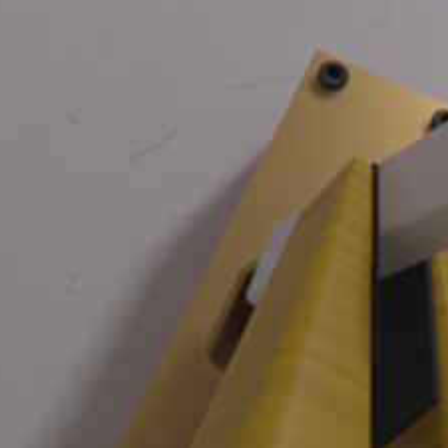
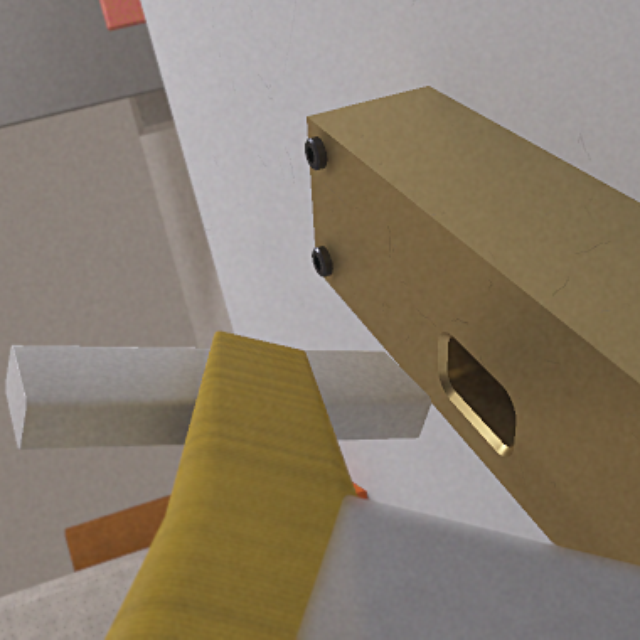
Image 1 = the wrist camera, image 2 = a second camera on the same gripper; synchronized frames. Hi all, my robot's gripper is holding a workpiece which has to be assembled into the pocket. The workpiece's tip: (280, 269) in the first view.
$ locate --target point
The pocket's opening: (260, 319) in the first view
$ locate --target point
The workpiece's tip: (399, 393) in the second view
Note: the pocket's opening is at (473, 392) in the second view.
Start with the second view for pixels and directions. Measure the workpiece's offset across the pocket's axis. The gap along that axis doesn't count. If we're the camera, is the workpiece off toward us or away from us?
away from us

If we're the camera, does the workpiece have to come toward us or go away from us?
toward us

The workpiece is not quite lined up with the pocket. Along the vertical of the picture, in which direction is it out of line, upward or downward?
Upward

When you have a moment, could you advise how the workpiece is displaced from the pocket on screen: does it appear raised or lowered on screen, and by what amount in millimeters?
Raised, 3.2 mm

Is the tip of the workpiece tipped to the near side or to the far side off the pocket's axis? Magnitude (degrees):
Far side, 16°

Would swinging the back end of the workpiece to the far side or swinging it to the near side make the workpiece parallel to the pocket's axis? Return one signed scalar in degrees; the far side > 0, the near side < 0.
16

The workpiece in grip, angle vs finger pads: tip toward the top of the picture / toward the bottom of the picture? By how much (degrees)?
0°

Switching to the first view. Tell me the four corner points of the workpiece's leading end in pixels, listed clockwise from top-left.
(276, 219), (313, 241), (284, 322), (244, 299)

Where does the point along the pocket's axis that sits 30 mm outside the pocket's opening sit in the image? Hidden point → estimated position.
(293, 234)

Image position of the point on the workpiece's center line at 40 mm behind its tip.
(435, 191)

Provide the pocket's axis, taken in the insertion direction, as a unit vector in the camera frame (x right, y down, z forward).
[-0.24, 0.62, 0.74]

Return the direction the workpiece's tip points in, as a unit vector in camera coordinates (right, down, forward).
[-0.55, 0.43, 0.71]

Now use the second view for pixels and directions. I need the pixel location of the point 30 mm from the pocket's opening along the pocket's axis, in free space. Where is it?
(287, 452)

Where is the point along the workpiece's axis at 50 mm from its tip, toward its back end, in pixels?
(79, 395)

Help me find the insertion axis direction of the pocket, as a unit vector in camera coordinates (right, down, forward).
[0.95, -0.26, 0.16]

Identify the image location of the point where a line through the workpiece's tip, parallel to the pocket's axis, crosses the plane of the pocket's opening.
(456, 374)

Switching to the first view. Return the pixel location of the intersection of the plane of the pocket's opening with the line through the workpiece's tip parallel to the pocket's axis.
(270, 295)

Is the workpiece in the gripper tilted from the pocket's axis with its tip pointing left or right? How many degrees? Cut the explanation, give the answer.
Left, 21°

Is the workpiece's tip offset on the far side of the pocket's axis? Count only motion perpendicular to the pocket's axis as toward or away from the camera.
Yes

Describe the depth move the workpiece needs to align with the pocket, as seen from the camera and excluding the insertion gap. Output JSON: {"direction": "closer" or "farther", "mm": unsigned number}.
{"direction": "closer", "mm": 4.5}
